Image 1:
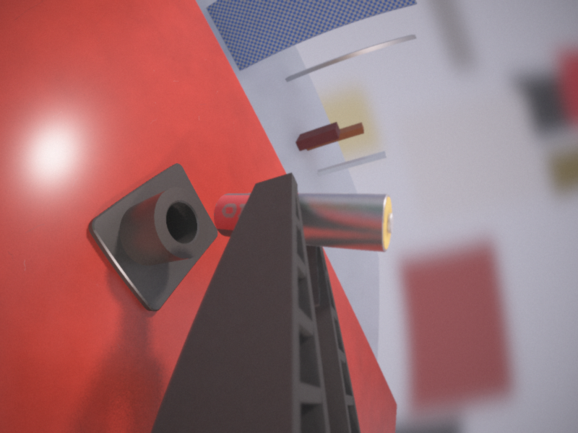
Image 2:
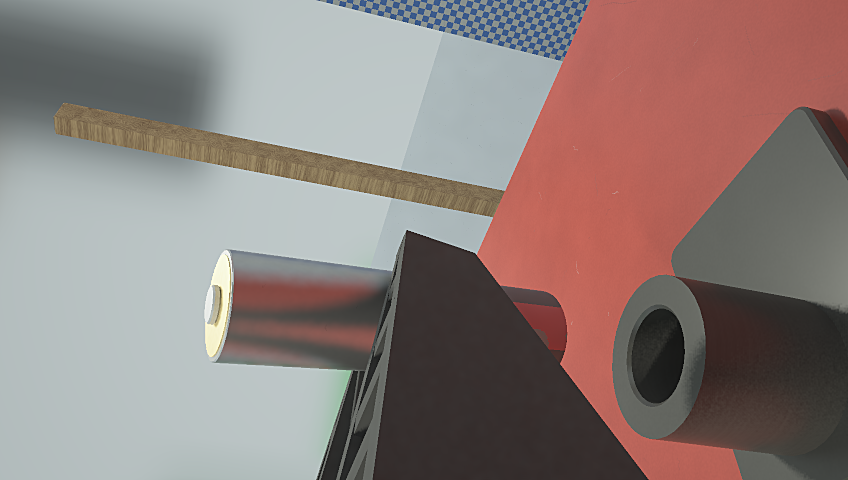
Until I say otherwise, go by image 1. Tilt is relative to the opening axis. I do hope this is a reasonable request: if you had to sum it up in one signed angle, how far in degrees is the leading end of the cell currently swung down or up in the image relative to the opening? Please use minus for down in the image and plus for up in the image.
+14°

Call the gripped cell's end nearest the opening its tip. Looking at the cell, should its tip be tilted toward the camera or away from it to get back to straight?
toward

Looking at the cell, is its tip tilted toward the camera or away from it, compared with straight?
away

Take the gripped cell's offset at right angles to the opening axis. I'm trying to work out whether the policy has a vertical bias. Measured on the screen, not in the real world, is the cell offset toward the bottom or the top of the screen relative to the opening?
Bottom
